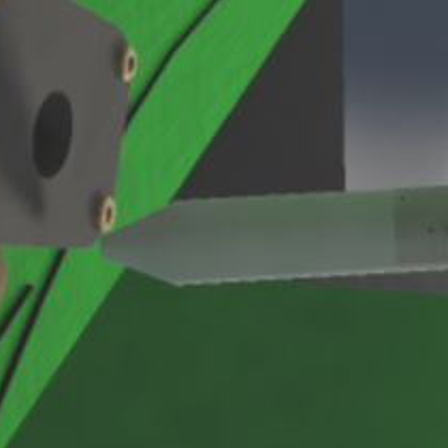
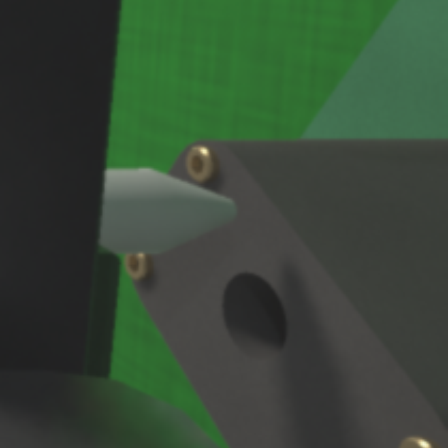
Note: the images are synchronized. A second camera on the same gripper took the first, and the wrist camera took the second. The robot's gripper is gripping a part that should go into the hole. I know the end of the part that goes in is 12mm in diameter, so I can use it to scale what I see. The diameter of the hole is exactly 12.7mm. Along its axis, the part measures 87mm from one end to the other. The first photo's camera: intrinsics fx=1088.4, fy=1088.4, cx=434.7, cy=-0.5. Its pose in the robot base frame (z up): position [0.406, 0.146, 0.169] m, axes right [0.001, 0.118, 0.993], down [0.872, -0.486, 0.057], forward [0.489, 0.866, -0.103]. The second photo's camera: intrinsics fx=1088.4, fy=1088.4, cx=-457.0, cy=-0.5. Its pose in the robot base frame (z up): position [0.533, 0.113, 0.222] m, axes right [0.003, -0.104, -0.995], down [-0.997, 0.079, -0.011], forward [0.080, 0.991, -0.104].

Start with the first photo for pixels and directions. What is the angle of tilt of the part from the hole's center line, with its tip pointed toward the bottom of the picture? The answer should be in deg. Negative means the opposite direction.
7.5
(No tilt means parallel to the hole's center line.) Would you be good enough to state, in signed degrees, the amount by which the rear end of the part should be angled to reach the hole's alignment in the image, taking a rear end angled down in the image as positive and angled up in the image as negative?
+7.5°
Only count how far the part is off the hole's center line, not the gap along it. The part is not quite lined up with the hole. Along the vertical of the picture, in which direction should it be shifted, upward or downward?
Upward
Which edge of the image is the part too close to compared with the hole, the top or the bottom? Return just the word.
bottom
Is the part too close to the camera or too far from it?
Too far
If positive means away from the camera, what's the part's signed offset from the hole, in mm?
+7.0 mm
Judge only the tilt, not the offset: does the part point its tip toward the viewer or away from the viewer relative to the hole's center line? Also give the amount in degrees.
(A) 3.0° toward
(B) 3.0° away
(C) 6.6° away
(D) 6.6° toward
D
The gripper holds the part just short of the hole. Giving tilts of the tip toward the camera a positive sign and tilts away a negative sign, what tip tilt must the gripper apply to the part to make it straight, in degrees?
-6.6°
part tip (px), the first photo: [101, 246]
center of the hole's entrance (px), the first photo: [53, 134]
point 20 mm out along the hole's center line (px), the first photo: [188, 143]
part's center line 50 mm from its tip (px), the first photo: [442, 227]
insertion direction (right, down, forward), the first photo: [-0.99, -0.06, 0.10]
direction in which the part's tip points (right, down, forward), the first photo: [-1.00, 0.05, -0.04]
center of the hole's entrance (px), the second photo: [253, 316]
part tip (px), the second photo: [230, 209]
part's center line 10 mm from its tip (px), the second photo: [158, 210]
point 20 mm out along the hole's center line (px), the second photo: [126, 319]
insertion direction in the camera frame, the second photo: [0.99, 0.01, 0.10]
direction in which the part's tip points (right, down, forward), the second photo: [1.00, -0.03, -0.07]
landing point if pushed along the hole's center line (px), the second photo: [272, 209]
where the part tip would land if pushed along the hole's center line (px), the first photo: [58, 243]
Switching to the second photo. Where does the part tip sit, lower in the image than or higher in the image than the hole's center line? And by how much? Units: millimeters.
higher, 15.2 mm
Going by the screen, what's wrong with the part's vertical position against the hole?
It's high
